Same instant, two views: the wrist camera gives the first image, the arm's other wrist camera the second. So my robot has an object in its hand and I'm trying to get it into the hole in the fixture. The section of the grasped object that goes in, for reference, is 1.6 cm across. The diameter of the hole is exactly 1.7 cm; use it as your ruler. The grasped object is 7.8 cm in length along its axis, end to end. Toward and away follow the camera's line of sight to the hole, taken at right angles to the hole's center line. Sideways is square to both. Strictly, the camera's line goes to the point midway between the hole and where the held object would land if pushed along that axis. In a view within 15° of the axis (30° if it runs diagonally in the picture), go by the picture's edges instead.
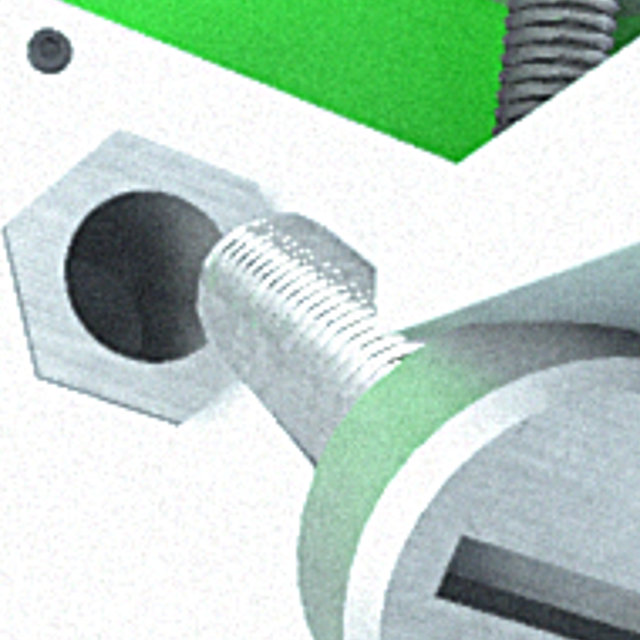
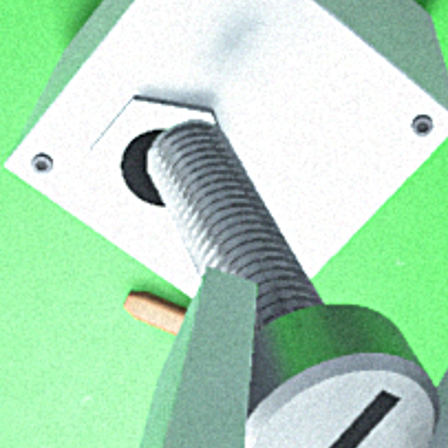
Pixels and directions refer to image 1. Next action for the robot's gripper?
Tilt the object's tail end 18 deg up in the image and 12 deg away from the camera, pivoting on its tip. Shift the object 7.3 mm up in the image and 6.7 mm towards the camera. Then guide it straight in.
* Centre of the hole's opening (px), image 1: (151, 276)
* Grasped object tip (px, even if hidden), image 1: (277, 292)
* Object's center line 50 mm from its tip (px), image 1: (446, 462)
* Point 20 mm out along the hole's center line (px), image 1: (199, 244)
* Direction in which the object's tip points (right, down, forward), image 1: [-0.33, -0.37, 0.87]
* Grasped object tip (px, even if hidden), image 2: (188, 155)
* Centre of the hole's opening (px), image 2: (163, 168)
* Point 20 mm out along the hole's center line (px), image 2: (152, 214)
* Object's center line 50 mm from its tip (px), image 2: (276, 322)
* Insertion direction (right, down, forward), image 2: [-0.02, -0.47, 0.88]
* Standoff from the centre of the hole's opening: 11.4 mm
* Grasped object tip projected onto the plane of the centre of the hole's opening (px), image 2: (193, 131)
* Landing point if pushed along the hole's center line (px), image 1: (246, 308)
